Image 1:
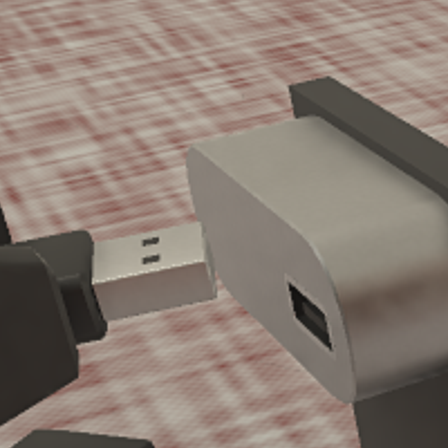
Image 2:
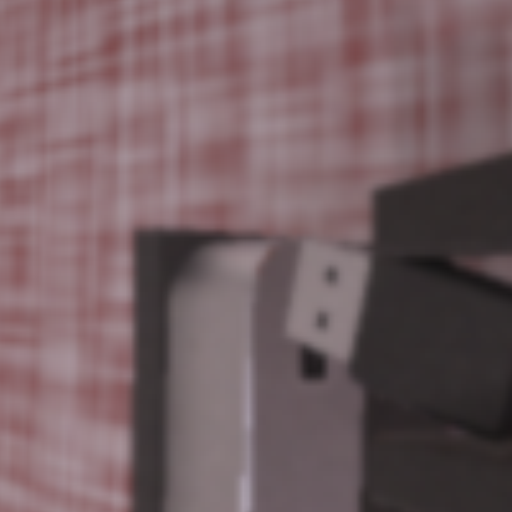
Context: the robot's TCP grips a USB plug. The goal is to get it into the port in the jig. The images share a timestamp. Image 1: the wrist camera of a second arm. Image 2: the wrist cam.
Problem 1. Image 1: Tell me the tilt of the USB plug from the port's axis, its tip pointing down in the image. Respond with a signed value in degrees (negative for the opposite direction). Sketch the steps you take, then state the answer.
Tip at (210, 259)
10 mm back along its center line: (116, 278)
If it were straight, that would be at (118, 283)
The difference has a component of 6.3 px up in the image
At about 9.8 px/mm, that's 6.3 / 9.8 = 0.6 mm
Its back end leans asin(0.6 / 10) = 3° that way, so its tip points down in the image
Answer: +3
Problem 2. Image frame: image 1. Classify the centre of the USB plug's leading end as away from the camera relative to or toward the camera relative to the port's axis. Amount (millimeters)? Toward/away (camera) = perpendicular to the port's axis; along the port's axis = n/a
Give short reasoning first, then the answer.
Image 1: tip at (210, 259), port at (310, 315)
Image 2: tip at (306, 286), port at (313, 333)
Let g be the gap along the axis, d the offset away from image 1's camera, and s the offset downward in image 1
s ≈ -8.9 mm
In image 1 it looks 8.2 mm out along the axis: 0.97 g + 0.25 d + 0.01 s = 8.2
In image 2 it looks -5.5 mm across the axis (down is positive): 0.93 d - 0.37 s = -5.5
Solving: g = 11.0 mm, d = -9.5 mm
Answer: 9.5 mm toward
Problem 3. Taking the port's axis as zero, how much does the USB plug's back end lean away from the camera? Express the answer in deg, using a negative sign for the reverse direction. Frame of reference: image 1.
+16
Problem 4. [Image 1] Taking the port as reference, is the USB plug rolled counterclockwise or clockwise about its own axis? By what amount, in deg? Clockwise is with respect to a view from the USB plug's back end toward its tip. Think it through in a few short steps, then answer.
Across its tip, its midline runs from (204, 239) to (216, 278)
Matched to the port, that would run from (204, 239) to (216, 278)
So it's rolled about 0°
Answer: 0°
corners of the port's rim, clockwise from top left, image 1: (287, 279), (325, 313), (333, 352), (295, 317)
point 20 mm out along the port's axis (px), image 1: (142, 364)
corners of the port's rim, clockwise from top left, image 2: (300, 285), (327, 286), (326, 381), (299, 381)
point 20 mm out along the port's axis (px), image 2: (428, 334)
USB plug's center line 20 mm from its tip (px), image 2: (432, 334)
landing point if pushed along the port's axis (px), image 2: (246, 288)
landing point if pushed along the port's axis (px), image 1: (306, 233)
